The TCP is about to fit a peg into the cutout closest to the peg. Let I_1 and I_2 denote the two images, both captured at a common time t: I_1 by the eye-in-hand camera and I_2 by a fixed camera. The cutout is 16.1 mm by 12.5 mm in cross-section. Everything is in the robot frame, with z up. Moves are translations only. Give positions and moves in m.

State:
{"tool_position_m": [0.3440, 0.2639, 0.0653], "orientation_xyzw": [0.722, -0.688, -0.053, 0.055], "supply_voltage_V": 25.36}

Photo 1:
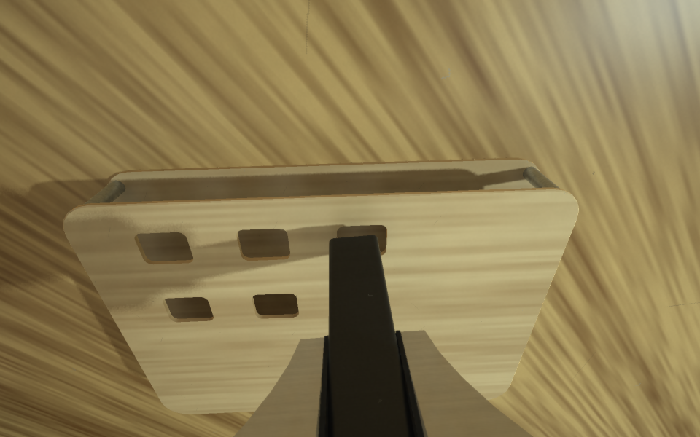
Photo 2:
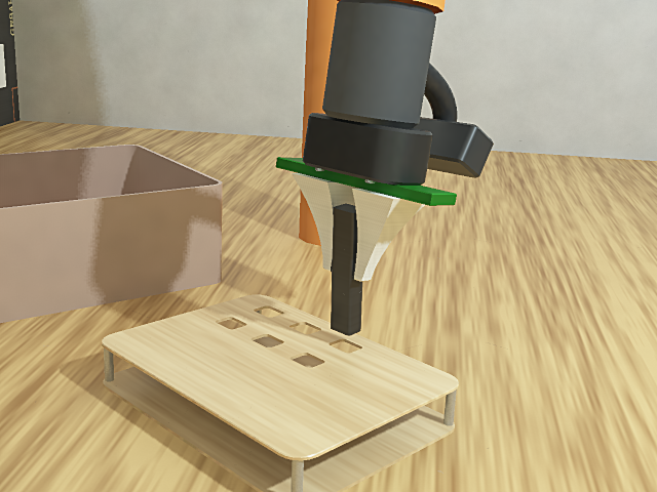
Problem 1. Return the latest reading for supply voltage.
25.36 V
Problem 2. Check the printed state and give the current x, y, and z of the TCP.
[0.3440, 0.2639, 0.0653]
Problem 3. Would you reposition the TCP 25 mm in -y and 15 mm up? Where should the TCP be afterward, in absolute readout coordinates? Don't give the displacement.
[0.3440, 0.2389, 0.0803]
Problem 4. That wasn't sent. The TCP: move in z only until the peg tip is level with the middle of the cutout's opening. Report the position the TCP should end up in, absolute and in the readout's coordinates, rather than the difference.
[0.3440, 0.2639, 0.0573]
